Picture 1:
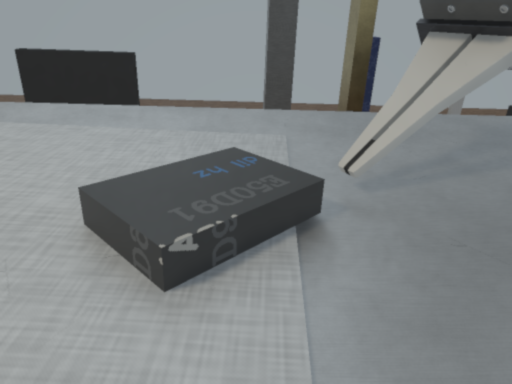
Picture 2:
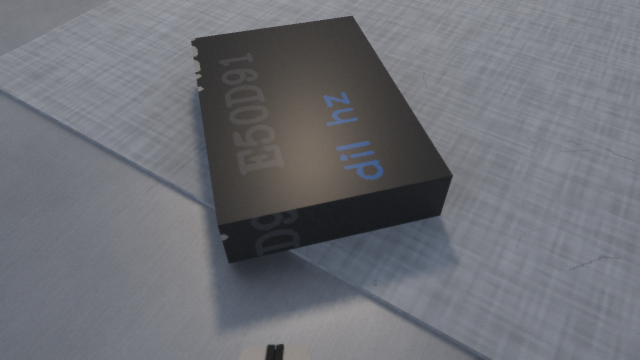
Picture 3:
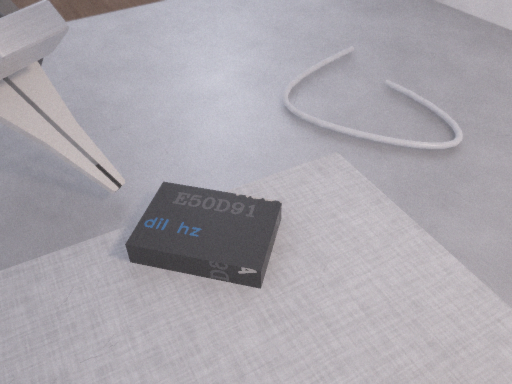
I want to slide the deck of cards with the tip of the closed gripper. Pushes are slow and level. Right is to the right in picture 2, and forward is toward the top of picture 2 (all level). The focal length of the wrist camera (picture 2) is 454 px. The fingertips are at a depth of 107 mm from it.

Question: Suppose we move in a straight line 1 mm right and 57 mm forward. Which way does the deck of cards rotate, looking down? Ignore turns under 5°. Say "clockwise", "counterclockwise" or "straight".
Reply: straight
